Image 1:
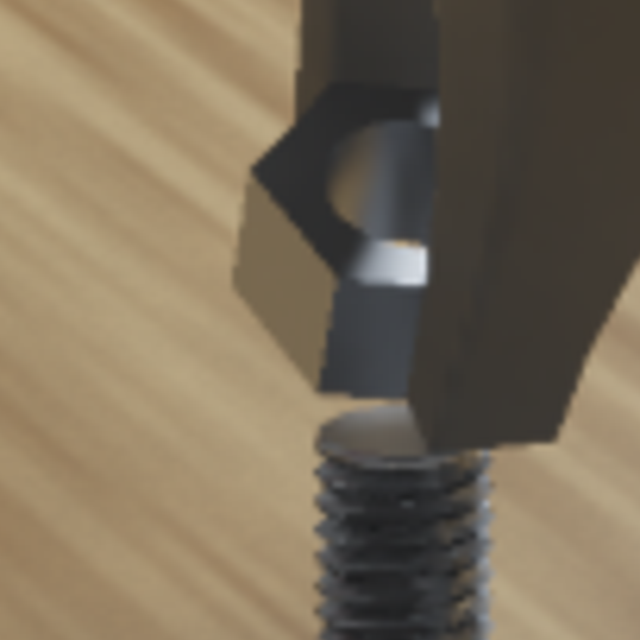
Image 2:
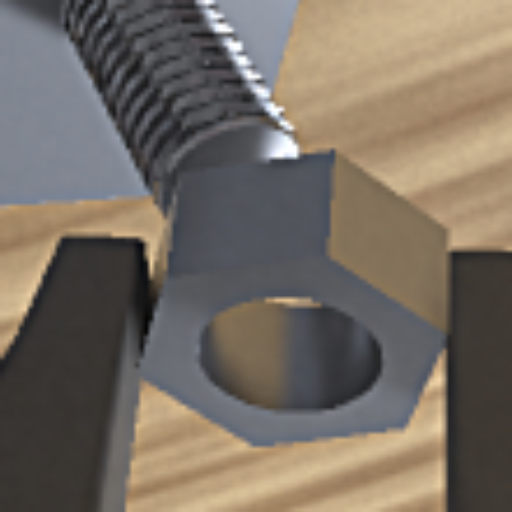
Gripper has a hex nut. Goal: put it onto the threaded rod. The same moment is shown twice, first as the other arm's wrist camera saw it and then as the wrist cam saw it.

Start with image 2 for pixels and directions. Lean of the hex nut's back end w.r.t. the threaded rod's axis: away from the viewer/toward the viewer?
toward
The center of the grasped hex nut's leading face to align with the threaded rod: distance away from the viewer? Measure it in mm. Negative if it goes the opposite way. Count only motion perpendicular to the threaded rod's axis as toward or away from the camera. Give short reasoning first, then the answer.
Image 2: leading end at (297, 248), threaded rod at (231, 181)
Image 1: leading end at (398, 304), threaded rod at (403, 429)
Let g be the gap along the axis, d the offset away from image 2's camera, and s the offset to the right in image 2
s ≈ 1.4 mm
In image 2 it looks 5.4 mm out along the axis: 0.75 g + 0.66 d = 5.4
In image 1 it looks -0.2 mm across the axis (right is positive): 0.81 d - 0.59 s = -0.2
Solving: g = 6.5 mm, d = 0.8 mm
=> -0.8
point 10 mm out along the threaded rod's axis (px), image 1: (401, 251)
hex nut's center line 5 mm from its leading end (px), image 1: (411, 235)
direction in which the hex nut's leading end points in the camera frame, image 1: [-0.09, 0.71, 0.70]
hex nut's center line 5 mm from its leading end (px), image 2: (293, 311)
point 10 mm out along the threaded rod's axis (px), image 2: (296, 291)
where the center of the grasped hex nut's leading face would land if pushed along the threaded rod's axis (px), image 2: (255, 177)
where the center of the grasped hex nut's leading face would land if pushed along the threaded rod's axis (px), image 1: (399, 421)
